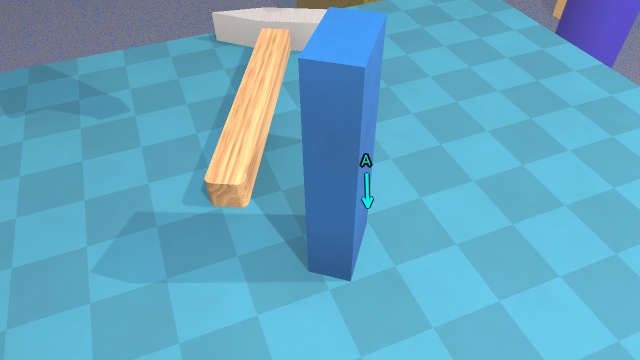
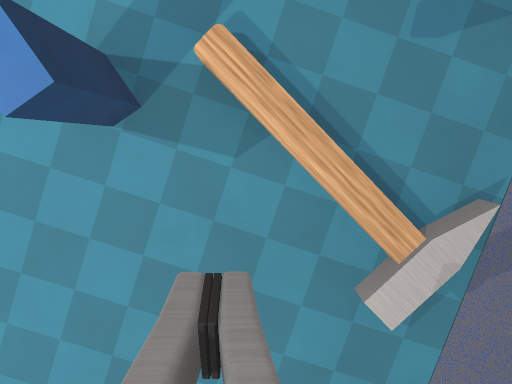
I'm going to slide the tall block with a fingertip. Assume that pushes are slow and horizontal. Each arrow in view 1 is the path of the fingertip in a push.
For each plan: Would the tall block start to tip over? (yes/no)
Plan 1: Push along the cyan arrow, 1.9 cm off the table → no
